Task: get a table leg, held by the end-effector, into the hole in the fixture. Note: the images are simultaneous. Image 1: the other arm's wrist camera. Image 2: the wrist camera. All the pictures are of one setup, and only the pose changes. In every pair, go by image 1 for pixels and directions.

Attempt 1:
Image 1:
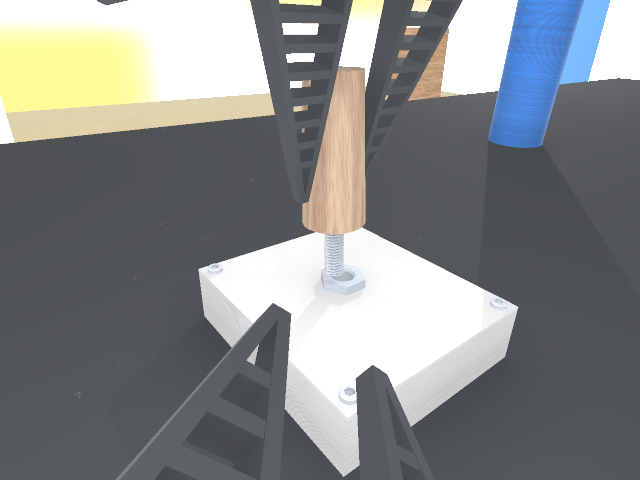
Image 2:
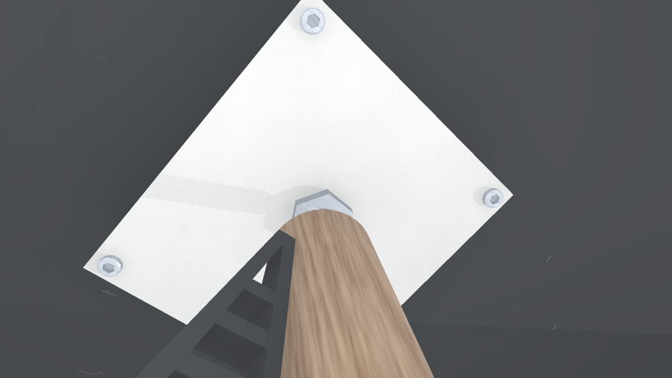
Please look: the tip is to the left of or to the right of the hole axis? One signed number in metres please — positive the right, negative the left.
-0.0037
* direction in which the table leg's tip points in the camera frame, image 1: [0.01, 0.90, 0.44]

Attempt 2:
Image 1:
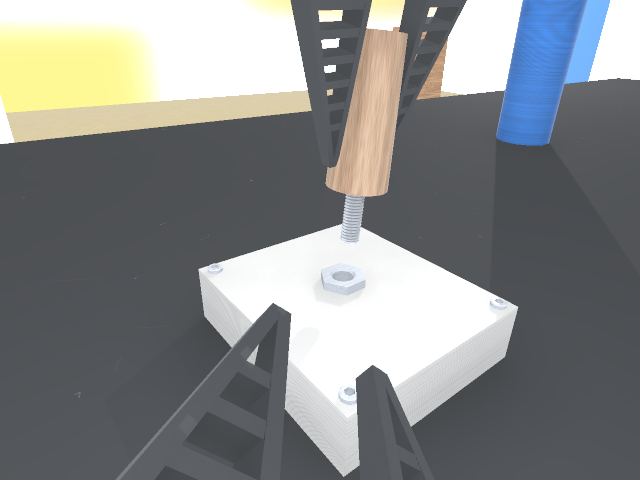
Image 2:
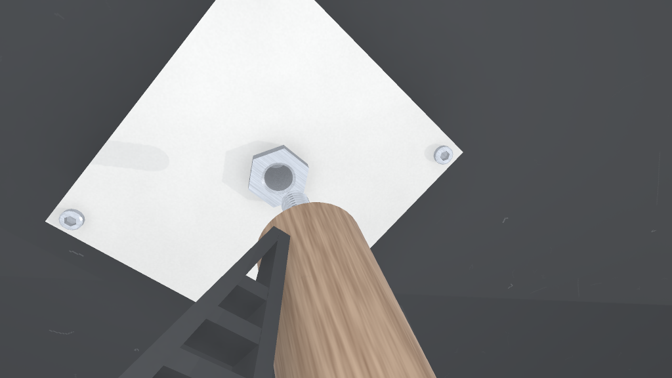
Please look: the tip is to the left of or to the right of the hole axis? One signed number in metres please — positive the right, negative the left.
+0.0021
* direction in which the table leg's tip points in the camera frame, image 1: [-0.10, 0.91, 0.40]

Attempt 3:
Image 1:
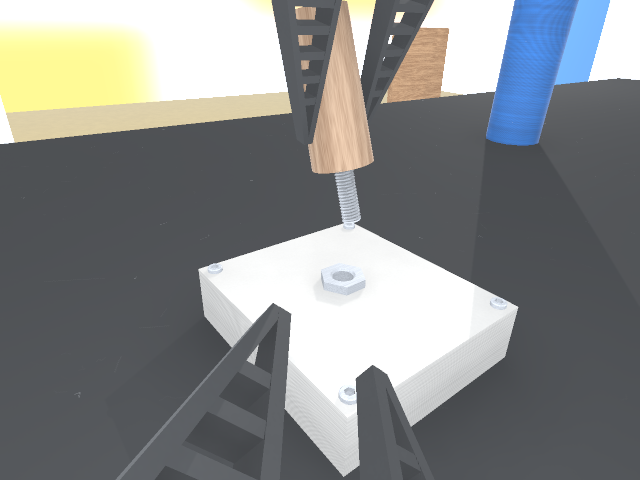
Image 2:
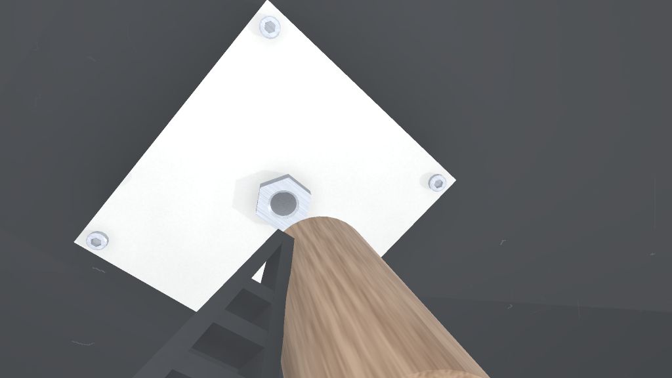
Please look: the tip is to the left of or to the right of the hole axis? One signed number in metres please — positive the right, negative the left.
+0.0026
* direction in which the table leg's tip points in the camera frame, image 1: [0.17, 0.92, 0.35]

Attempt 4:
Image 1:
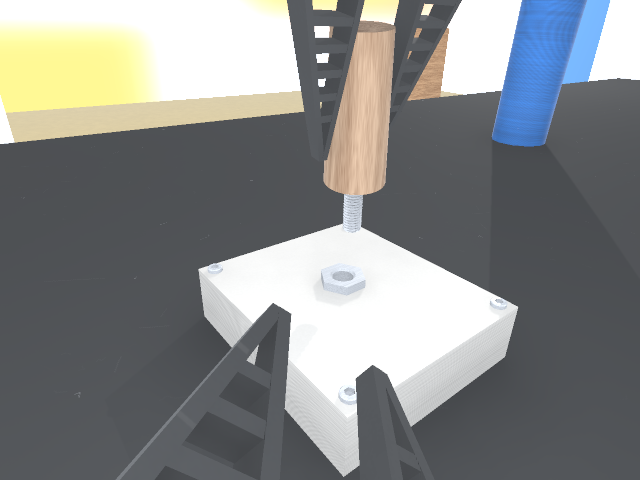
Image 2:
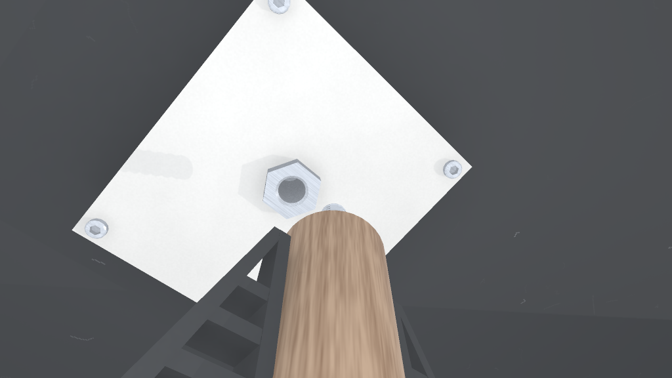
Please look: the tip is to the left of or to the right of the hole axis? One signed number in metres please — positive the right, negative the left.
+0.0028
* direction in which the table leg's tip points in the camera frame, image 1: [-0.01, 0.81, 0.58]

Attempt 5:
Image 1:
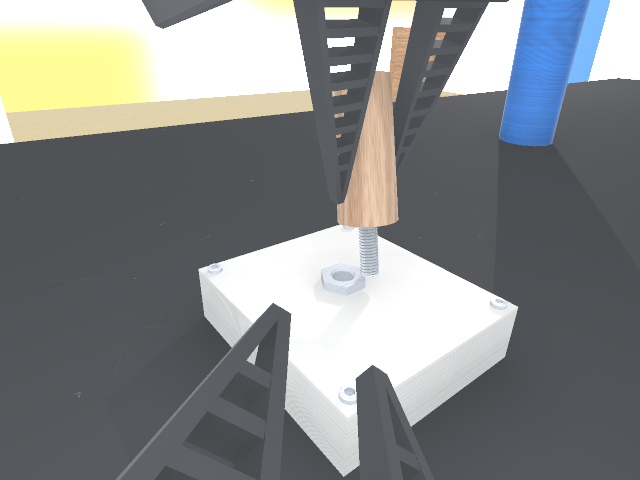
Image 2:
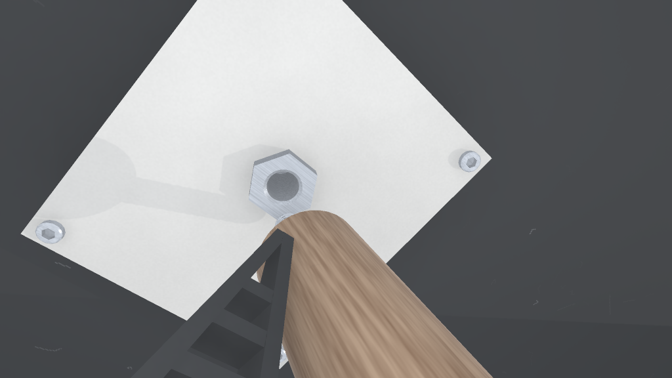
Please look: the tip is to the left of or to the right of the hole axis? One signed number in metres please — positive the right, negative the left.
+0.0113
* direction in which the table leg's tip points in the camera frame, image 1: [0.06, 0.96, 0.27]
